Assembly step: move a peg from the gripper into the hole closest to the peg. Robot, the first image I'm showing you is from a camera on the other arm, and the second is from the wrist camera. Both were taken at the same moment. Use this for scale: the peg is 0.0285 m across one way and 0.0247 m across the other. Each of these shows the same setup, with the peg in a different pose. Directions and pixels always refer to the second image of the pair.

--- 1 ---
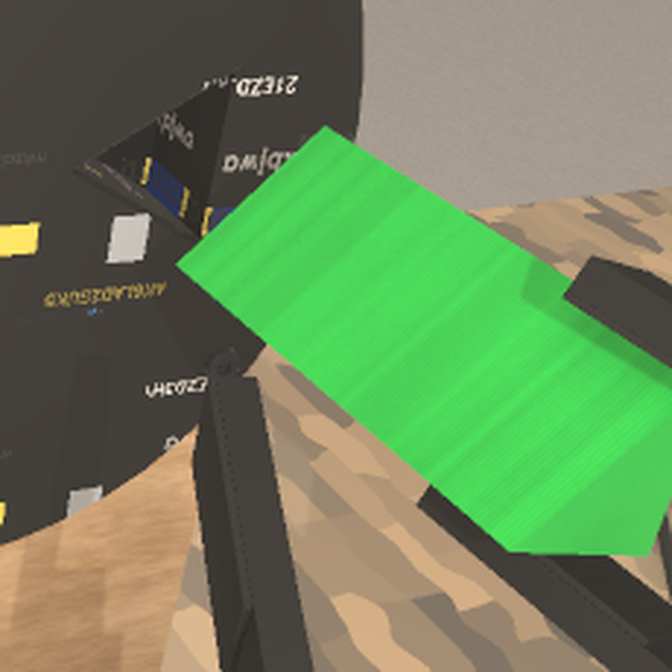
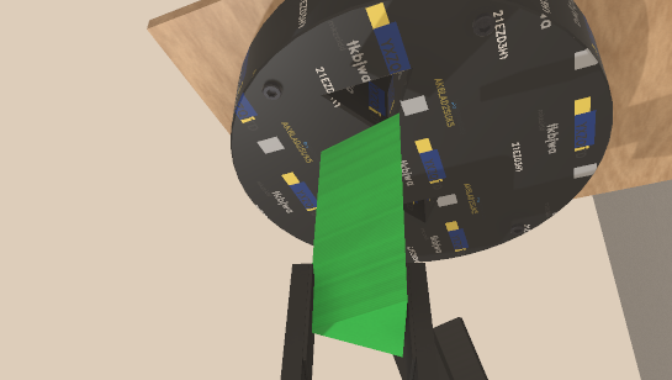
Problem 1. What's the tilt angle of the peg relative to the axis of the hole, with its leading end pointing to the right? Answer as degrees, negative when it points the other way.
0
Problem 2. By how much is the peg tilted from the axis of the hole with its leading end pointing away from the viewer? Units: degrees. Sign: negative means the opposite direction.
6
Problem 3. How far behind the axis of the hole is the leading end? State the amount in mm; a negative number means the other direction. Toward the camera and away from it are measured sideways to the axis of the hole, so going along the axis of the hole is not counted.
-3
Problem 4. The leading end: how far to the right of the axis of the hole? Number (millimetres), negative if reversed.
-1

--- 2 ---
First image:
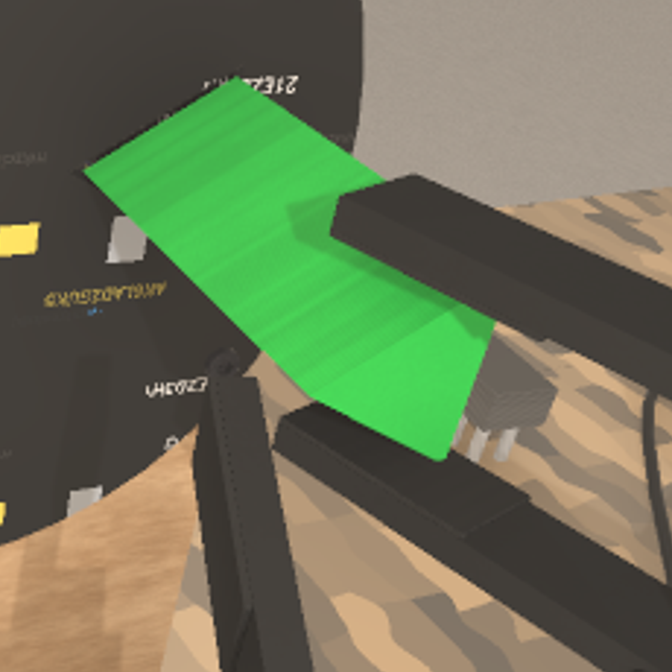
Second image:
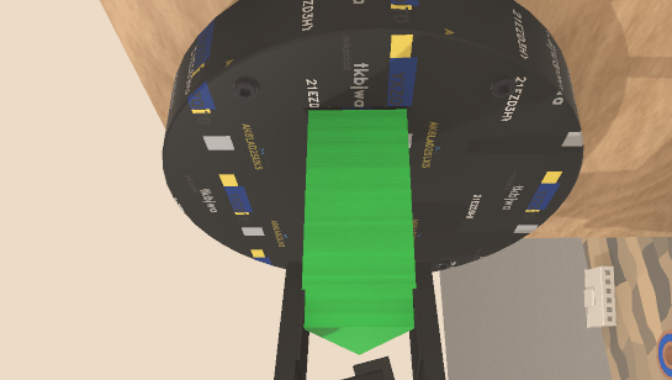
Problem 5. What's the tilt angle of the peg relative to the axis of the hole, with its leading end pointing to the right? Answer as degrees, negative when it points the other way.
0
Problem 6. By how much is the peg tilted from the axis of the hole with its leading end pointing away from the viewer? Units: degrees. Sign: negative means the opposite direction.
0
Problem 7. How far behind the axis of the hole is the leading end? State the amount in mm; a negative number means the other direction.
0
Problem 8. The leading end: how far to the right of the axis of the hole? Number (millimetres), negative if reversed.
0

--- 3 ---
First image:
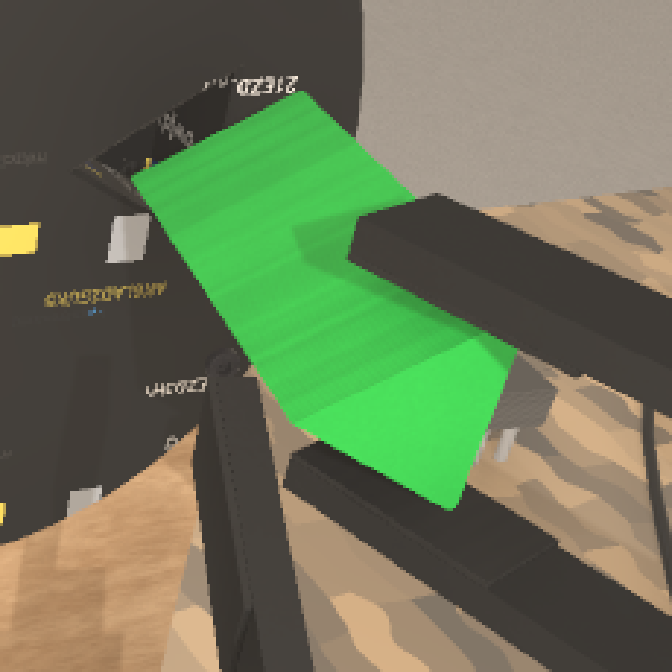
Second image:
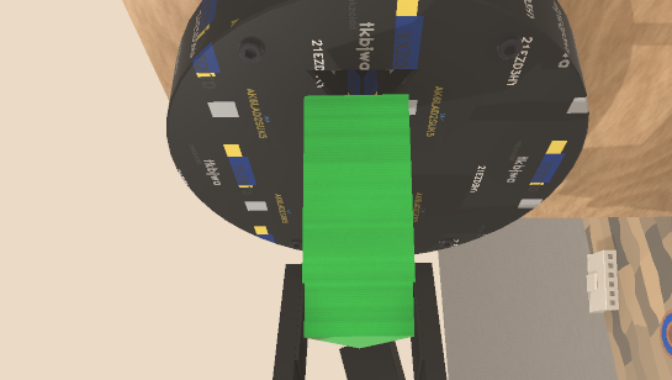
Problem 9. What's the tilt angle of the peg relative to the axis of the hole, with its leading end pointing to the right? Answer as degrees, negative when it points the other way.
0
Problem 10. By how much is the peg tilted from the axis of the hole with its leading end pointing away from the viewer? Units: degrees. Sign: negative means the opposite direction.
-10
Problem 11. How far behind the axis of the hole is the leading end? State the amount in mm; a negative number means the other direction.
-4
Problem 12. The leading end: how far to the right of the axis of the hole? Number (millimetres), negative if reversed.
-2

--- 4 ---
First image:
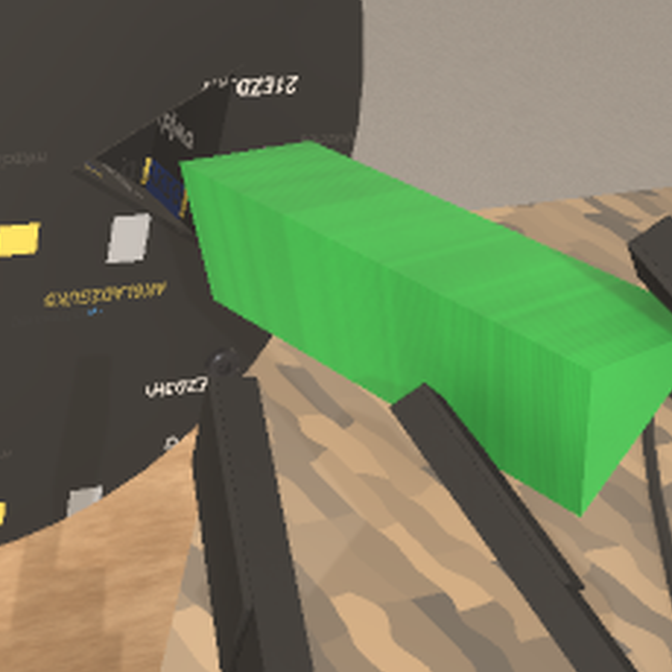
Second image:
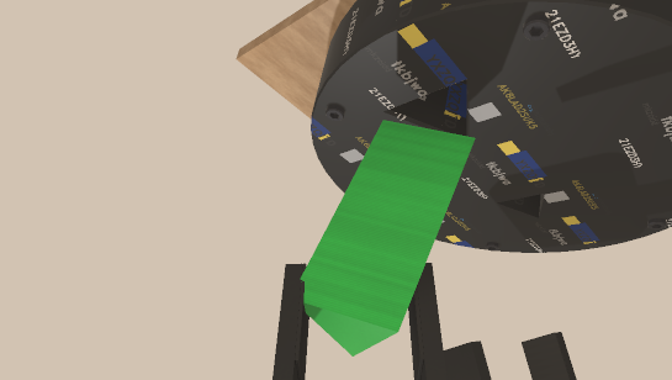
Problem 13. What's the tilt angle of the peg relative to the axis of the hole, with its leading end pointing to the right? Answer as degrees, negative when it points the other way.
11
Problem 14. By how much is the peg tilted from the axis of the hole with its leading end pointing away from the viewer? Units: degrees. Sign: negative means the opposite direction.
11
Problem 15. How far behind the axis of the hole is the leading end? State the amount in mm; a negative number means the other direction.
-2
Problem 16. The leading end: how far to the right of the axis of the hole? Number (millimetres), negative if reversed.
-2
